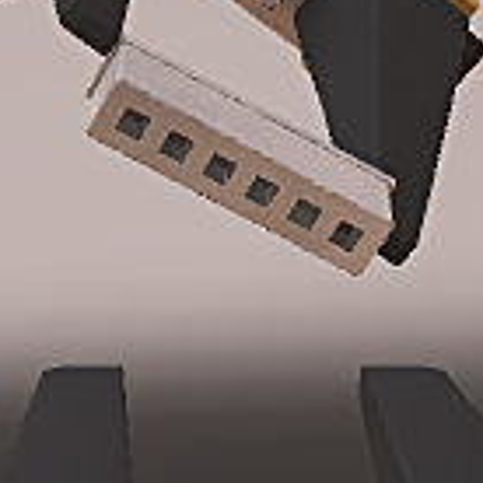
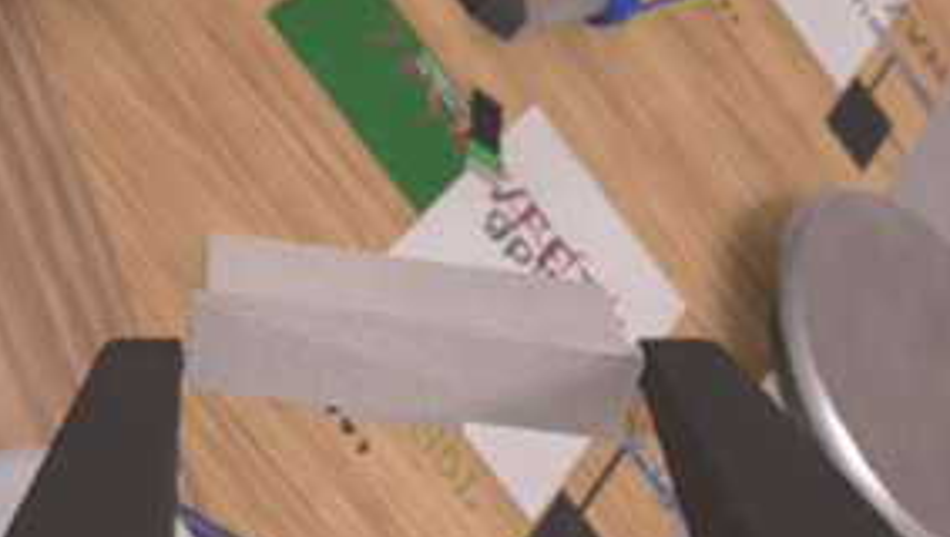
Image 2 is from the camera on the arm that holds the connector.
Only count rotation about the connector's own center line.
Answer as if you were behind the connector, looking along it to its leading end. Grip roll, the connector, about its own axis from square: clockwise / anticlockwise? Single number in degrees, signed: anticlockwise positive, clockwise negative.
-8
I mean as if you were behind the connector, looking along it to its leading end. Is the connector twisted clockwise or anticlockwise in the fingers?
clockwise
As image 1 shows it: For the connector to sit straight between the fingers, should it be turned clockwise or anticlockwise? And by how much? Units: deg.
8° clockwise
